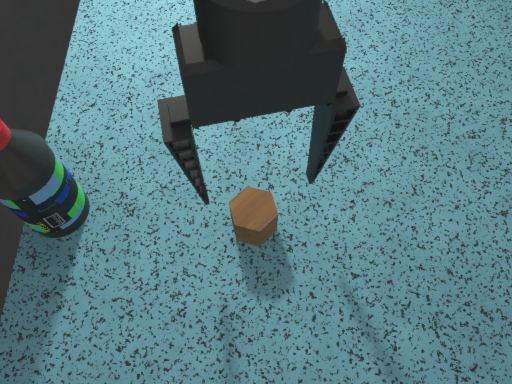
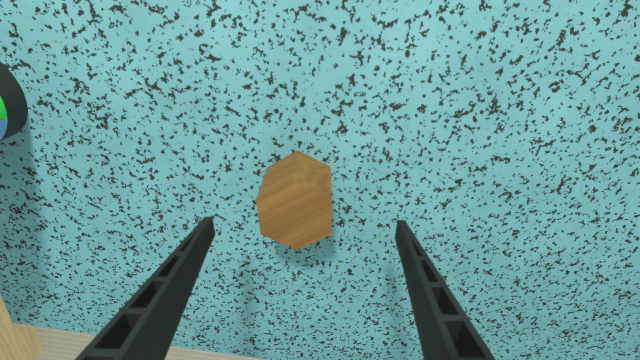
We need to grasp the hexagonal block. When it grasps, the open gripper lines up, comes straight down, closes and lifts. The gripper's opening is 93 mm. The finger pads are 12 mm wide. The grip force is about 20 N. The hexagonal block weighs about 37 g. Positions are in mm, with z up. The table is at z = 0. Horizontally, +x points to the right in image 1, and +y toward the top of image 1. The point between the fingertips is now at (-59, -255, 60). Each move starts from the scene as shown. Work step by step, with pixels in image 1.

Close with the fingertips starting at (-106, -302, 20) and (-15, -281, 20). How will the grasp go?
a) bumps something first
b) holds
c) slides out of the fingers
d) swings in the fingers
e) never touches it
Open fingertips: (210, 251) and (304, 231)
Their height above the table: 20 mm
Way in: clear.
The fingers overlap it by 20 mm from their tips.
They meet a corner or a slope.
That's too steep for friction to hold.
Answer: c

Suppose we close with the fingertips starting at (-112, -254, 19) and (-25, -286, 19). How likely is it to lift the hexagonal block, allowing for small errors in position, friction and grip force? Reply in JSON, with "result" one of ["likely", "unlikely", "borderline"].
Open fingertips: (206, 207) and (294, 235)
Their height above the table: 19 mm
Way in: clear.
The fingers overlap it by 21 mm from their tips.
Width at the pads: 47 mm
Once gripped, the pads press on it head-on.
Weight: about 37 g
Center of mass: (253, 216), 5 mm horizontally from the middle of where it's gripped
The pads can hold that.
Answer: {"result": "likely"}

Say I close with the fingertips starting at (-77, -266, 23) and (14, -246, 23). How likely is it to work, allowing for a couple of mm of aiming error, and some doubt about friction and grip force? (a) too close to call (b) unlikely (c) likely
Open fingertips: (240, 215) and (331, 197)
Their height above the table: 23 mm
Way in: a finger hits the hexagonal block at (241, 213).
Answer: b

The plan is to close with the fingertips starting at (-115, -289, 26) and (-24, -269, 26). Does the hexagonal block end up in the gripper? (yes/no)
Open fingertips: (200, 236) and (295, 217)
Their height above the table: 26 mm
Way in: clear.
The fingers overlap it by 14 mm from their tips.
Width at the pads: 42 mm
Once gripped, the pads press on it head-on.
Weight: about 37 g
Center of mass: (253, 216), 12 mm horizontally from the middle of where it's gripped
The pads can hold that.
Answer: yes

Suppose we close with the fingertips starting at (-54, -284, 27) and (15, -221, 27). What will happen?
Open fingertips: (264, 231) and (330, 174)
Their height above the table: 27 mm
Way in: a finger hits the hexagonal block at (260, 222).
Answer: A finger hits the hexagonal block on the way in.

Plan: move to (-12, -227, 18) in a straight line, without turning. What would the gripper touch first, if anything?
Path of the gripper's tip: (258, 188) to (304, 183)
Height above the table: 60 mm to 18 mm
After 34 mm, a finger hits the hexagonal block at (235, 196).
Answer: The hexagonal block
